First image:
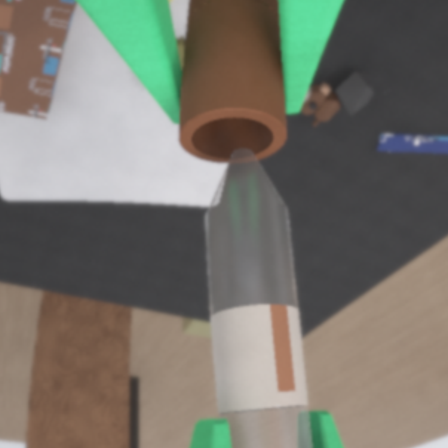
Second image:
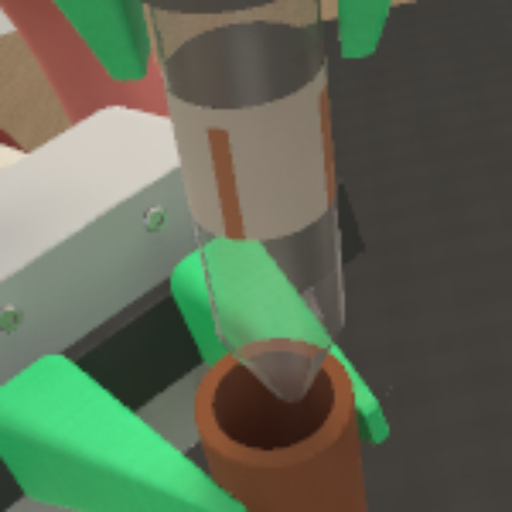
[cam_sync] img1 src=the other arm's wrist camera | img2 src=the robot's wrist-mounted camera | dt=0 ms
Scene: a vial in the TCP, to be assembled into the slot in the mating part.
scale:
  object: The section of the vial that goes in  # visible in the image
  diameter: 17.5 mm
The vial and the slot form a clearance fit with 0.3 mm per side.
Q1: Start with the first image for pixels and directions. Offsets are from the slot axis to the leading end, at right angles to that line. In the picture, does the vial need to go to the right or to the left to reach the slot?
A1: It needs to go to the left.

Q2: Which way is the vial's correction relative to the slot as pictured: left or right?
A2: Left

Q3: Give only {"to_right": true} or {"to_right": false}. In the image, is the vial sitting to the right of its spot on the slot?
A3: {"to_right": true}

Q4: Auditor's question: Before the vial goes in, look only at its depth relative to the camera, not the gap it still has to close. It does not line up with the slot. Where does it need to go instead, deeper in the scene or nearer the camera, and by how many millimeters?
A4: Nearer the camera, 2 mm

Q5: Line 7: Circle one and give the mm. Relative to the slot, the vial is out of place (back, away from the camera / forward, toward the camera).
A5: Back, away from the camera, 2 mm

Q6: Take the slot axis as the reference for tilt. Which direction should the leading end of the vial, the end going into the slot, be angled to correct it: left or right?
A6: right

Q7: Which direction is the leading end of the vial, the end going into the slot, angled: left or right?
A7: left

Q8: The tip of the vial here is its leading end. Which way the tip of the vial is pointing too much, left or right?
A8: It points too much to the left.

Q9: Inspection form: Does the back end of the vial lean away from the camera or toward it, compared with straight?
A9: The back end leans 2° toward the camera.

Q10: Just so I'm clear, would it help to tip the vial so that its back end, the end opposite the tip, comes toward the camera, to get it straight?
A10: No

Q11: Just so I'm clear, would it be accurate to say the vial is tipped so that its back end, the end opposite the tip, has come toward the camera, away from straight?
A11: Yes
